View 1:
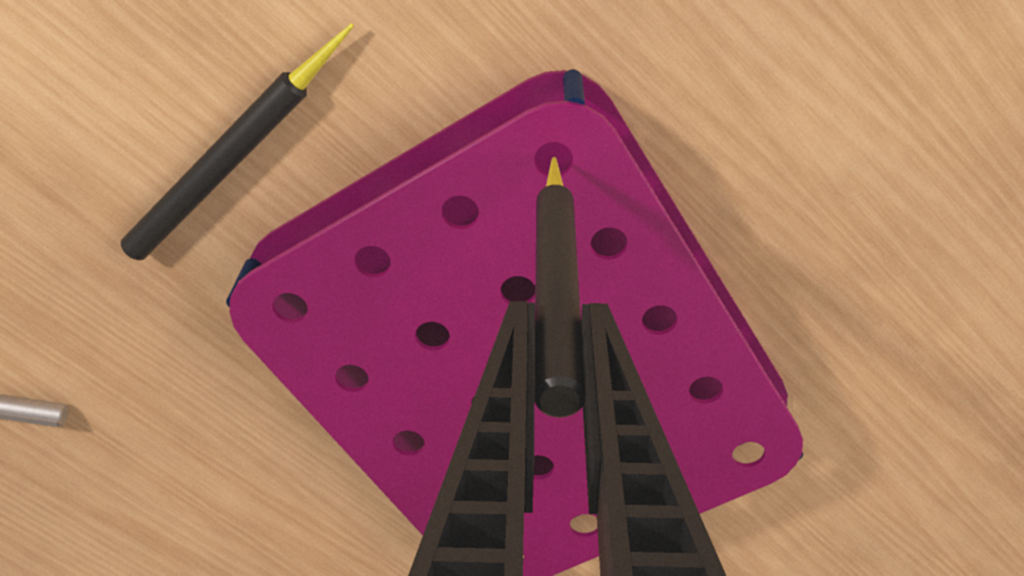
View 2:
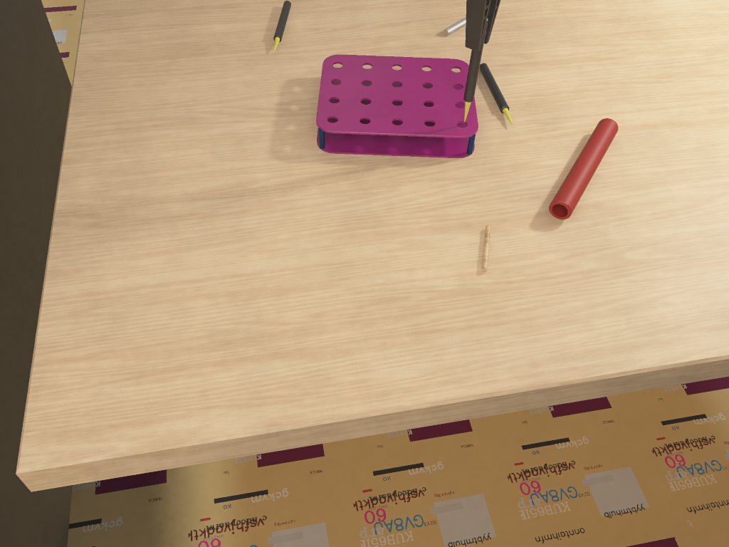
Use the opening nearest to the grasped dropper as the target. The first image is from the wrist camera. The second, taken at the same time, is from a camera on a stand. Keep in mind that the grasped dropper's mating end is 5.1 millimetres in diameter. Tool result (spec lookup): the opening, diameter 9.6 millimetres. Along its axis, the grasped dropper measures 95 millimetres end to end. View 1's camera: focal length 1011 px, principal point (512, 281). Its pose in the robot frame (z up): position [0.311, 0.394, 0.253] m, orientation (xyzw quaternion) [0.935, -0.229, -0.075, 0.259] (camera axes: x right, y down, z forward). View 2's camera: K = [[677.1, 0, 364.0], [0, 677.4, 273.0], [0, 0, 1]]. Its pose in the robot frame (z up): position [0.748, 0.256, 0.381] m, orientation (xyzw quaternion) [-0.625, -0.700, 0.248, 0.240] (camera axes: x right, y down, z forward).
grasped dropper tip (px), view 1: (554, 159)
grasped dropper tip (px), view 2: (464, 121)
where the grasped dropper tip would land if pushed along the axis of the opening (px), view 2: (464, 125)
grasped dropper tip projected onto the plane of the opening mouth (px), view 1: (553, 153)
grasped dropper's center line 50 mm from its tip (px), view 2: (473, 70)
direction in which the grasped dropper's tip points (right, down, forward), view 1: [0.03, -0.52, 0.86]
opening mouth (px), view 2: (462, 124)
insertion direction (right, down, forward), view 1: [0.02, -0.52, 0.85]

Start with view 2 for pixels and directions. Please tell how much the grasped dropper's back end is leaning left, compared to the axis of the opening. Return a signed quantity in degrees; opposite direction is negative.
0

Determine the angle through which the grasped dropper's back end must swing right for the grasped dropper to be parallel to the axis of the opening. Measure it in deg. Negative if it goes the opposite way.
0
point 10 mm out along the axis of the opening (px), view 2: (463, 114)
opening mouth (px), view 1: (553, 159)

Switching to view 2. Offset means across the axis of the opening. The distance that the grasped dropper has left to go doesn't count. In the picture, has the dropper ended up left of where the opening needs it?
No

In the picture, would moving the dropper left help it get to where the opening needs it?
Yes
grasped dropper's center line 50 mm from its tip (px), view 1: (556, 262)
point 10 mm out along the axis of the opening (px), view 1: (554, 177)

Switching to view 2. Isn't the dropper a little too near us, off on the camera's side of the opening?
Yes

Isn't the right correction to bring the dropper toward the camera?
No

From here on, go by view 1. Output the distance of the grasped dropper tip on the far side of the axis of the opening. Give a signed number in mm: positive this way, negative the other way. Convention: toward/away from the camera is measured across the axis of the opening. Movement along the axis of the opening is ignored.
-2

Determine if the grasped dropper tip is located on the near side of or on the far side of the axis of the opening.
near side
